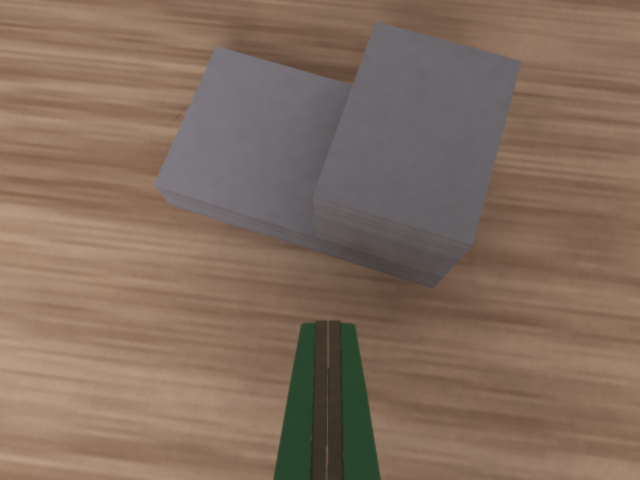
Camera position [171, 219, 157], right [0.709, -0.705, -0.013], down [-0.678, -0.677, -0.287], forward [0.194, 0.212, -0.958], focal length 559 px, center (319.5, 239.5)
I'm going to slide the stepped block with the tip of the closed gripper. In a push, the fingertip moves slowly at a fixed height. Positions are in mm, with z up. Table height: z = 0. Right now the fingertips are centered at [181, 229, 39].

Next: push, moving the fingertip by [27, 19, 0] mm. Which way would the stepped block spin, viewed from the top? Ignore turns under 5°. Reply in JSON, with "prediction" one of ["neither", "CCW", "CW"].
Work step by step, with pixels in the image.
The push goes from [327, 337] to [352, 193].
In the image, it goes mostly up.
The center of mass is at [359, 160]. Projected to the push's height, it's at [364, 122].
The push's line passes through the center of mass.
Pushing up, through the center of mass, slides it with almost no turn.
Answer: {"prediction": "neither"}

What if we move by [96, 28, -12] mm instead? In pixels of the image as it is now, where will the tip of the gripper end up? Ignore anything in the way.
[502, 19]

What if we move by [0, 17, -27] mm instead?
[281, 302]
